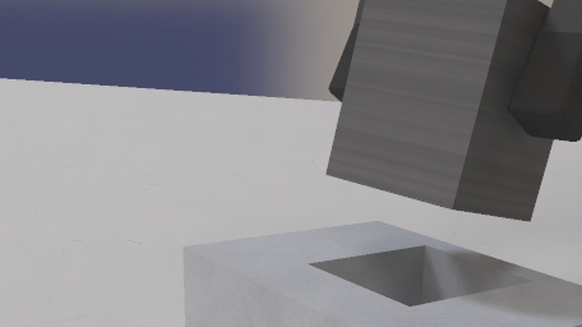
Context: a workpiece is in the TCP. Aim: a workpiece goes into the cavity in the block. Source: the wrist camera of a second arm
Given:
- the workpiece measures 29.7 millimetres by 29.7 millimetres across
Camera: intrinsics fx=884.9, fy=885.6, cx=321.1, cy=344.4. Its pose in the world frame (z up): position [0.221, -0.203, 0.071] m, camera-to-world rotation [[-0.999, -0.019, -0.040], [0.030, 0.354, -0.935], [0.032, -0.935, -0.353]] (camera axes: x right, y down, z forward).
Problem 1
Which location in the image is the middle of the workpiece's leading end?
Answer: [429, 198]
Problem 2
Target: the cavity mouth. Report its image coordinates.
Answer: [418, 272]
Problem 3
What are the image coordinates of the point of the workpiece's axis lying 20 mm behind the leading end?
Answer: [455, 95]
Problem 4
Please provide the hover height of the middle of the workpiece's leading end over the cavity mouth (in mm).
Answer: 14.5
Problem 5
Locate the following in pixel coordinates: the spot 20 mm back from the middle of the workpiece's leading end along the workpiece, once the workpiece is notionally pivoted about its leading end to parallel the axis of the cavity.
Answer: [437, 93]
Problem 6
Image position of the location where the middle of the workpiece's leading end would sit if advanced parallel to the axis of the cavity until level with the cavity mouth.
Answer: [424, 270]
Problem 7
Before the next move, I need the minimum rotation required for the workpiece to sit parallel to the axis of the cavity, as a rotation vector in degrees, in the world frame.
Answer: [-7, 11, 0]
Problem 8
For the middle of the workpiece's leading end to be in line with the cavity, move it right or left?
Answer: Left
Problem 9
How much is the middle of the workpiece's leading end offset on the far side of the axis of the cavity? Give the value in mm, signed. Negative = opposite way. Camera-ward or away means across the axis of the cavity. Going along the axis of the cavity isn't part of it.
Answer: 2.0
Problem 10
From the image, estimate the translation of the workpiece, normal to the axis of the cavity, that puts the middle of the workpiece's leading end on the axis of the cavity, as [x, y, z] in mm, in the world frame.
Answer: [1.4, 1.9, 0.0]
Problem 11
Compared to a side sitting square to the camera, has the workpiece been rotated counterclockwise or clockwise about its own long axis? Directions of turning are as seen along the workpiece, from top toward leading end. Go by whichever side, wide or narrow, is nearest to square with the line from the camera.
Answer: Clockwise
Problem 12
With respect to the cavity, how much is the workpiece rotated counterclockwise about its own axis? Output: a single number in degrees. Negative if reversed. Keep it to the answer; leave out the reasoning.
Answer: 12.7
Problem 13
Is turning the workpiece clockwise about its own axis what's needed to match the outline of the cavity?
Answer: Yes
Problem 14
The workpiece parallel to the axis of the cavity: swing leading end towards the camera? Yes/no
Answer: No
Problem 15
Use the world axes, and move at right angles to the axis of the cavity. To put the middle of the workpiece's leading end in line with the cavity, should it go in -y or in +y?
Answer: +y
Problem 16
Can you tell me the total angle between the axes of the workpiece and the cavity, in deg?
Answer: 13.1
